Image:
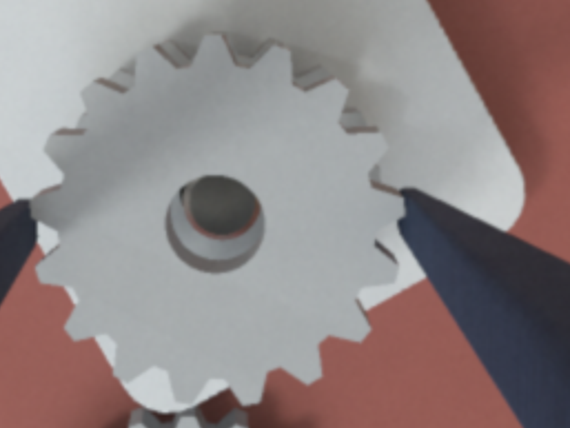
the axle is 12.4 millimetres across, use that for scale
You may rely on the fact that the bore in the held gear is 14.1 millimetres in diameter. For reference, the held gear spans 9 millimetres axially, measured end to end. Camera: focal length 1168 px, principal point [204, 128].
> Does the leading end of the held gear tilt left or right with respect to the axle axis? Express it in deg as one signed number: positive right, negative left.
3

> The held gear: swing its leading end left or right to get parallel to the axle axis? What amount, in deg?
Left, 3°

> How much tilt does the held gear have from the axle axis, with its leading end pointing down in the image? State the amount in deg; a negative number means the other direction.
0

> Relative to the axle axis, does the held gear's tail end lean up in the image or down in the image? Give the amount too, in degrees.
0°
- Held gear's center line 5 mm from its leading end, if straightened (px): [218, 219]
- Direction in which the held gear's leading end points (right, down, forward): [0.06, -0.11, 0.99]
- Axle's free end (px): [222, 202]
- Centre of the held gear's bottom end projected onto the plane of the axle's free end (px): [218, 202]
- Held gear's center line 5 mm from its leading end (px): [216, 219]

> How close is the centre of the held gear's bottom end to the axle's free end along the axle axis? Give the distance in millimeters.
Unclear when looking along the axis: roughly 3 to 23 mm. A side view would help.

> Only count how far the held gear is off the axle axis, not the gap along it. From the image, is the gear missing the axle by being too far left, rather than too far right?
Yes

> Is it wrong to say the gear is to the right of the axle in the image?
Yes
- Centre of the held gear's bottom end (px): [218, 213]
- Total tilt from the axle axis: 3°
